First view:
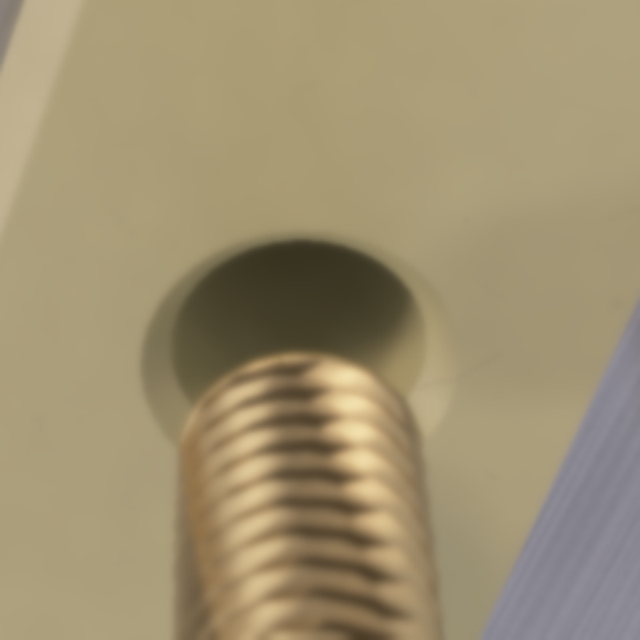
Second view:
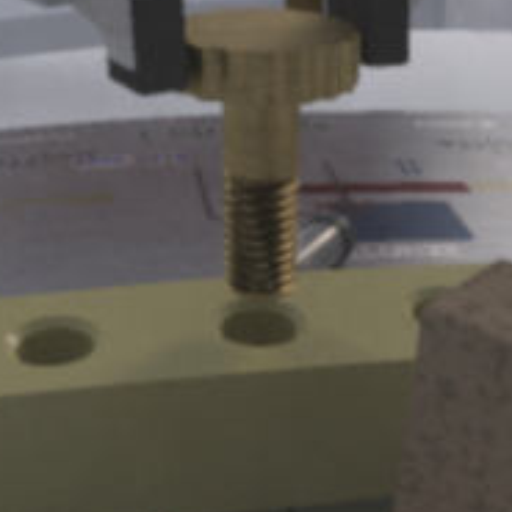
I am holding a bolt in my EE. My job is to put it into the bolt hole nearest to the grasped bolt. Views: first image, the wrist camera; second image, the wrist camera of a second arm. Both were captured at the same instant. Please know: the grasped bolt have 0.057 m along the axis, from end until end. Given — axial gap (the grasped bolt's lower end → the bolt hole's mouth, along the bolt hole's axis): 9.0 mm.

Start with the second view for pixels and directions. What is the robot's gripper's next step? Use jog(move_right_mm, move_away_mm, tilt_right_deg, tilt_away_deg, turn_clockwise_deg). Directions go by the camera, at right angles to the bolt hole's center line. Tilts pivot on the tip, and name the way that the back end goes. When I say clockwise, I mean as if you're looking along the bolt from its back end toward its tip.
jog(-0.1, -0.4, 0, 0, 0)
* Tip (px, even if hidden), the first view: (299, 447)
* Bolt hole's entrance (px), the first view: (300, 365)
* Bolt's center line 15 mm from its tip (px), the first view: (307, 613)
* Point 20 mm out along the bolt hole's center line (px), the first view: (311, 570)
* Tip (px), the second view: (260, 285)
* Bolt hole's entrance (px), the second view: (258, 321)
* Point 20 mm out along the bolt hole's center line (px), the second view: (260, 240)
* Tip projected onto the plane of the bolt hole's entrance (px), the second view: (259, 320)
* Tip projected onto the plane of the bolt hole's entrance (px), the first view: (295, 361)
